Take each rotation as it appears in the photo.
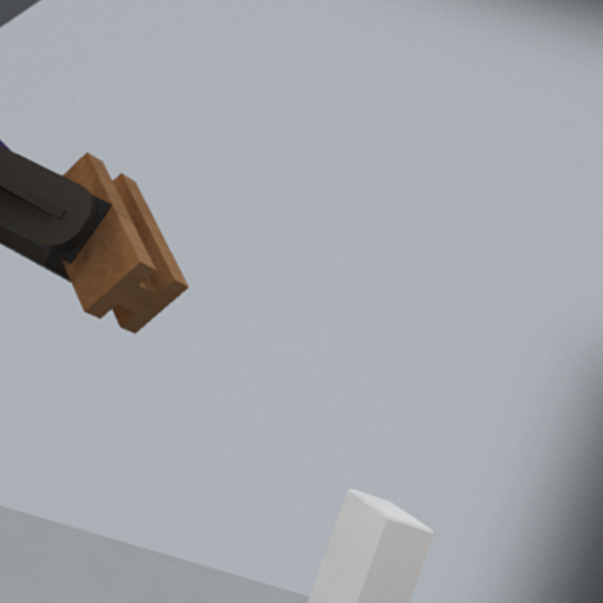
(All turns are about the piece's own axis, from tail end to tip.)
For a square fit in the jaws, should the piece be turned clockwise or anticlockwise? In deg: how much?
clockwise, 13 degrees

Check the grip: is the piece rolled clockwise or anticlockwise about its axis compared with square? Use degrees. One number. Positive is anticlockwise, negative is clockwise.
+13
